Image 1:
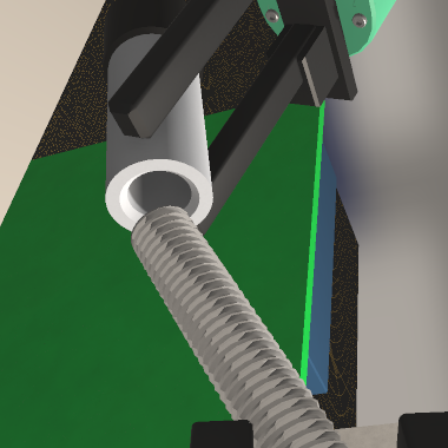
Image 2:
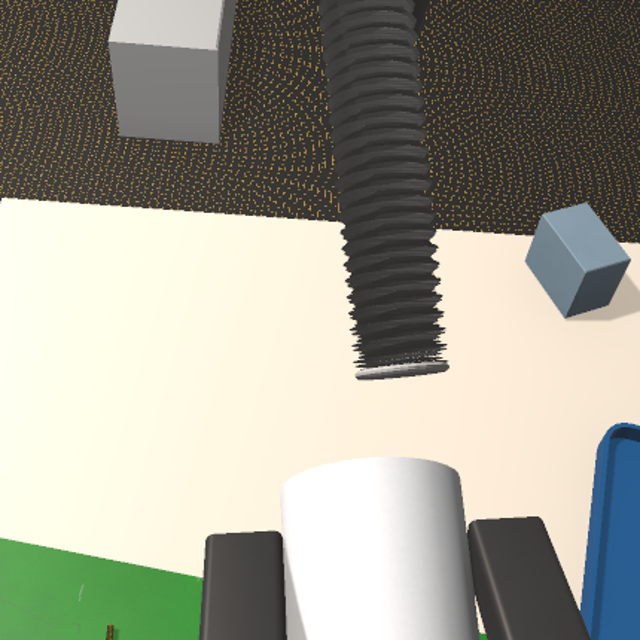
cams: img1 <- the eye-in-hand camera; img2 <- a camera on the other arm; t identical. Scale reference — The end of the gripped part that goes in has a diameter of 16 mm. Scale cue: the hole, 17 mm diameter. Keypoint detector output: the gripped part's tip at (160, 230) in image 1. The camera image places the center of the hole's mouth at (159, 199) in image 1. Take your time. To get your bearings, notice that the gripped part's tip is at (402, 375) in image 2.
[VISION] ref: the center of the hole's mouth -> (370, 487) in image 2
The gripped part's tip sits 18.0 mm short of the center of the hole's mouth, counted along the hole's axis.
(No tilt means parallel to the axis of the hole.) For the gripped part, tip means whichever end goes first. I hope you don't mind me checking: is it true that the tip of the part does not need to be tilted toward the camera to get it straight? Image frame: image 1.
No
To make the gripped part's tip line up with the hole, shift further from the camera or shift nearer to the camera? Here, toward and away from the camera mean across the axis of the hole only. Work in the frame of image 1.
Further
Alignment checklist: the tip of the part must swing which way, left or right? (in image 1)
right
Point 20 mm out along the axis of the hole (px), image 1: (162, 255)
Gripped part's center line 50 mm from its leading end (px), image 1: (254, 378)
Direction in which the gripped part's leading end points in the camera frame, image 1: [-0.47, -0.63, 0.61]
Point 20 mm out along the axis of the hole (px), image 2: (360, 371)
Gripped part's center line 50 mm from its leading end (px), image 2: (372, 72)
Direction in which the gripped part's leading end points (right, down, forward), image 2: [0.10, 0.99, -0.03]
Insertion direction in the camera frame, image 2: [0.06, 0.92, -0.39]
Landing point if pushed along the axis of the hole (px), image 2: (413, 480)
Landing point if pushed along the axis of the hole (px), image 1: (157, 180)
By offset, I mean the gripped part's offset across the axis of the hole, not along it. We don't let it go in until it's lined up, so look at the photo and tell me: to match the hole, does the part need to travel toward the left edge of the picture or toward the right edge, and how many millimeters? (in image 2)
Toward the left edge, 6.8 mm
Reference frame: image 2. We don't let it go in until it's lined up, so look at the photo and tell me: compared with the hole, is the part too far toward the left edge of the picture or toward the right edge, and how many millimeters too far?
Toward the right edge, 6.8 mm
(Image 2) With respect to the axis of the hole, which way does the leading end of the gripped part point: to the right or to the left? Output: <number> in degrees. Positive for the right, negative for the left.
0.3
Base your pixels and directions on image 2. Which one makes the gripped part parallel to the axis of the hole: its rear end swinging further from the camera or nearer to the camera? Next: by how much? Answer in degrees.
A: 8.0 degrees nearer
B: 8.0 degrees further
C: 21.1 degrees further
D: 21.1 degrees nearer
C
